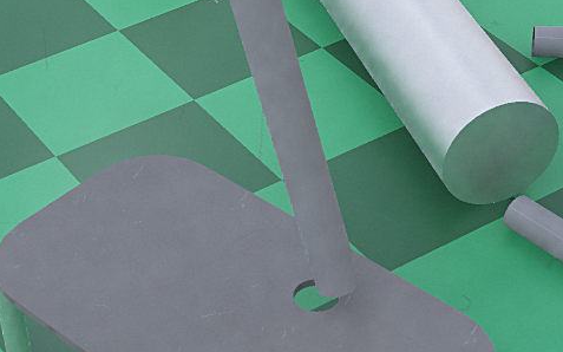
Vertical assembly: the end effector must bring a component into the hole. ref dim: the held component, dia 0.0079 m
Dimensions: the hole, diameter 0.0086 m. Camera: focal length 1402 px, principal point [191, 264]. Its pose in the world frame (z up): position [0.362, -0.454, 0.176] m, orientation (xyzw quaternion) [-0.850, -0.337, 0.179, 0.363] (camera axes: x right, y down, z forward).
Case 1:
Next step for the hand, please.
Tilt the component's upper end 13° right and 4° closer to the camera, pivoting on its tip. Move the component 3.8 mm left and 1.5 mm farther from the camera. Then push it straight in.

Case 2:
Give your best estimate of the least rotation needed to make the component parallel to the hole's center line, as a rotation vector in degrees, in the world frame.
[-5, 13, 0]

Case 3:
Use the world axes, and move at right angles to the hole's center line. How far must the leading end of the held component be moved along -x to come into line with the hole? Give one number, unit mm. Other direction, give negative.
3.9

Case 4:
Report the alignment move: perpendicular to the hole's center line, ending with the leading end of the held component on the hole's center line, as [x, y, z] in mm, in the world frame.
[-3.9, -1.4, 0.0]
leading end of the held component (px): [337, 283]
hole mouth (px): [316, 295]
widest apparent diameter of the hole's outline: 47 px
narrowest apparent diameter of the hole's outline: 32 px
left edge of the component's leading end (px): [316, 287]
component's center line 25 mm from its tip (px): [305, 171]
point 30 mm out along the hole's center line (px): [316, 167]
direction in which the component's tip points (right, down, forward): [0.28, 0.77, 0.58]
